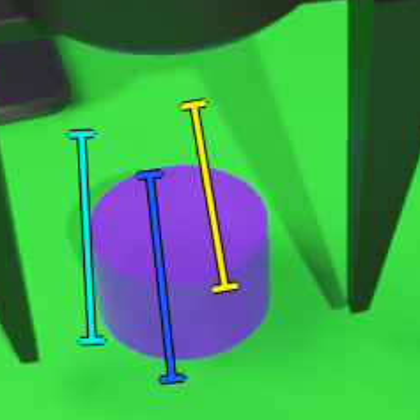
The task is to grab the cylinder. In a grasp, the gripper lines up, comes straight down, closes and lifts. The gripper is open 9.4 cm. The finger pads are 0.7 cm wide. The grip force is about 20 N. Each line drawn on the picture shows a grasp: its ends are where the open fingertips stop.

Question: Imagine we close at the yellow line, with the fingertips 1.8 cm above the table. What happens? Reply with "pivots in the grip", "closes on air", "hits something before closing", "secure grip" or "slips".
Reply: hits something before closing
